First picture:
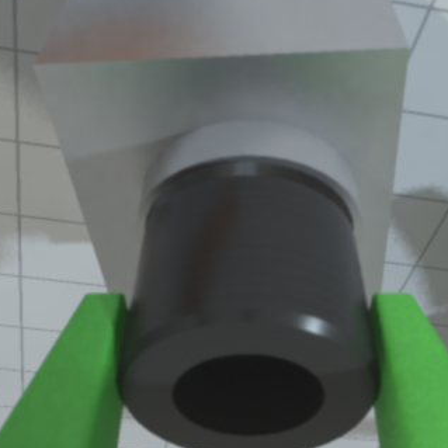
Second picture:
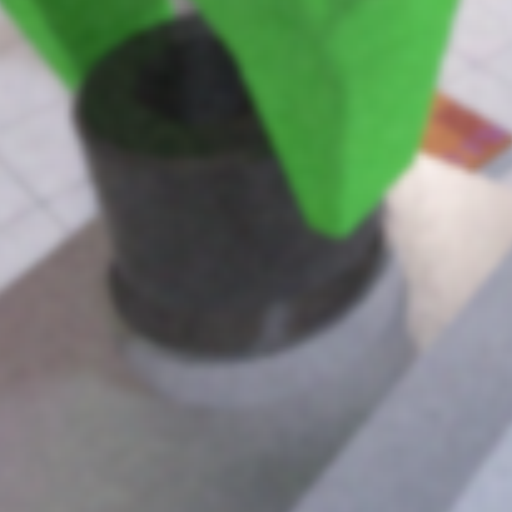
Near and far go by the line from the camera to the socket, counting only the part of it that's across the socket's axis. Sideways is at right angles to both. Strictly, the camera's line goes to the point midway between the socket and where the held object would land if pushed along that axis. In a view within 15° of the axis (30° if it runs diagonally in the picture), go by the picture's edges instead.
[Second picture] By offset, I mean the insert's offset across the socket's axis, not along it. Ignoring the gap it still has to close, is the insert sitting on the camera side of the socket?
No

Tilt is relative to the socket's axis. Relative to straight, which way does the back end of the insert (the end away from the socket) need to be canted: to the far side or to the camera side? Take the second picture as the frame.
Camera side

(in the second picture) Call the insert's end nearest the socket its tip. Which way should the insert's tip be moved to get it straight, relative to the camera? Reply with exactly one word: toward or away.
away

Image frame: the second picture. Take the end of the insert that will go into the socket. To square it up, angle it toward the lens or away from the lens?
Away from the lens

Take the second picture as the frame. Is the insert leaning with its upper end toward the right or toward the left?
Its upper end is leaning toward the right.

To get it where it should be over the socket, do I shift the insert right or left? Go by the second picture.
left
